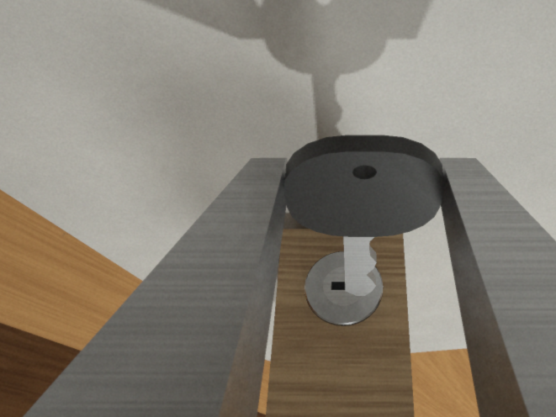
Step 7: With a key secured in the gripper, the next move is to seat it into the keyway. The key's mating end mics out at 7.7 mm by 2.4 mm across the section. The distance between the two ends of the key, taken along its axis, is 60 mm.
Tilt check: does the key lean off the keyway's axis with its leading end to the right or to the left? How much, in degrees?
0°
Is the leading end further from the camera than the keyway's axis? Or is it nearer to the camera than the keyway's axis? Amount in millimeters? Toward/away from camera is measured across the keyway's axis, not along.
nearer, 16.6 mm
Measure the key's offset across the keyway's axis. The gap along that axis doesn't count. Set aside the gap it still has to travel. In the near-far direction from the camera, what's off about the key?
It's too near the camera.
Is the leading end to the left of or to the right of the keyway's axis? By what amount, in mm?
right, 4.8 mm
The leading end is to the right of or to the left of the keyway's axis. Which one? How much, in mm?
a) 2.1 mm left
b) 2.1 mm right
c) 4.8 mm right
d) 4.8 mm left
c
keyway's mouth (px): [343, 285]
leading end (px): [360, 291]
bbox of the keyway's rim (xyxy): [331, 281, 356, 290]
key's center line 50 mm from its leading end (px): [364, 179]
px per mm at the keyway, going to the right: 3.0
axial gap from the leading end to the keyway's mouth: 35.6 mm
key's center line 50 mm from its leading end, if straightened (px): [364, 179]
